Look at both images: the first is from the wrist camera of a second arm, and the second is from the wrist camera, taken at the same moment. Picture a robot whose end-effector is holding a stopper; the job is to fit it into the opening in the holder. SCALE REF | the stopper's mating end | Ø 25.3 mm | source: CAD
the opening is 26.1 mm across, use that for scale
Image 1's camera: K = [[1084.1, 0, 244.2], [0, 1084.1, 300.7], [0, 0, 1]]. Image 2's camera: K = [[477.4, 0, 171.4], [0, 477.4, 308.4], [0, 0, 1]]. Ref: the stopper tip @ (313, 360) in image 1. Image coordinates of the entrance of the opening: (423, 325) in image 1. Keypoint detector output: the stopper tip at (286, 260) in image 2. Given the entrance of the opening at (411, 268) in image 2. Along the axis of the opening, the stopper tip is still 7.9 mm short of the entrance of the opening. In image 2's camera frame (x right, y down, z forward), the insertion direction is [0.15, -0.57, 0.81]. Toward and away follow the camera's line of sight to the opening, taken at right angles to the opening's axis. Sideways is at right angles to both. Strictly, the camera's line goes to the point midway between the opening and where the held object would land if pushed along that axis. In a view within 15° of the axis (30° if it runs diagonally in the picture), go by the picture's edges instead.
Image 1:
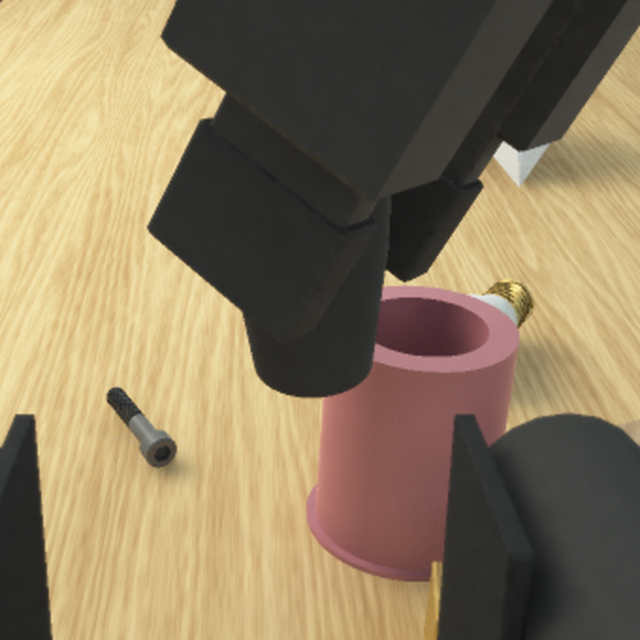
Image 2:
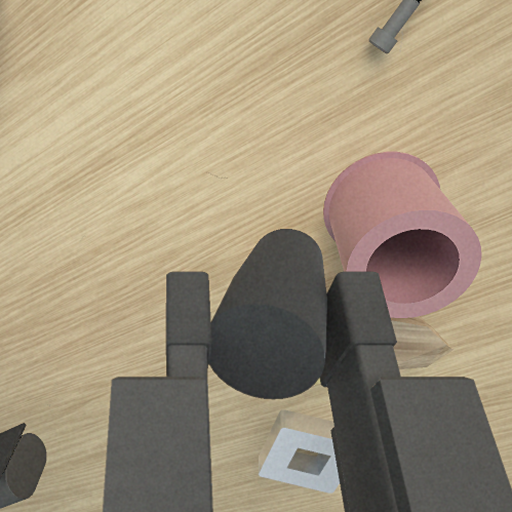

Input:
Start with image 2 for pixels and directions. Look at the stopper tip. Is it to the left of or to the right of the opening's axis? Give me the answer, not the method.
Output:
Left
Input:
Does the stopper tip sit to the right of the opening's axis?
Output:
No
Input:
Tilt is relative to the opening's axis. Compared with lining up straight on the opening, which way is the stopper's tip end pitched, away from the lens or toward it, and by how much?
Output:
Away from the lens, 4.5°
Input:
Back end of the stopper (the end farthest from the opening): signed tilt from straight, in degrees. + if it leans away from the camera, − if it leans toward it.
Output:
-4.5°
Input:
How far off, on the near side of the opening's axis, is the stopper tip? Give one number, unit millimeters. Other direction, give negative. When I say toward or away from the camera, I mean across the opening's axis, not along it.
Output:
20.2
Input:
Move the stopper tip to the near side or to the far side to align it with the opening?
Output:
Far side
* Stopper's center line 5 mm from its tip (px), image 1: (312, 336)
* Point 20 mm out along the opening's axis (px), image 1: (433, 232)
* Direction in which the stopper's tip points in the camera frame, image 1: [0.07, 0.83, 0.55]
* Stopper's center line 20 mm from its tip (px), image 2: (277, 295)
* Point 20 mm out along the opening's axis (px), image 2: (430, 305)
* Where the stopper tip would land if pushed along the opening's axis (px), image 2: (285, 247)
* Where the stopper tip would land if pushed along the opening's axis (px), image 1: (310, 400)
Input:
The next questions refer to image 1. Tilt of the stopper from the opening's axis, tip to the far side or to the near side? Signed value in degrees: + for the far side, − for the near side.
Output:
8.7
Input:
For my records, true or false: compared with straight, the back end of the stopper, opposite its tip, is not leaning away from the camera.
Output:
True
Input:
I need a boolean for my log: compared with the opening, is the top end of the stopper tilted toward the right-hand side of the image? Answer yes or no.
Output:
no
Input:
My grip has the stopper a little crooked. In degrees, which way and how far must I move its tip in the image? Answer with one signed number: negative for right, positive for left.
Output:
4.2°
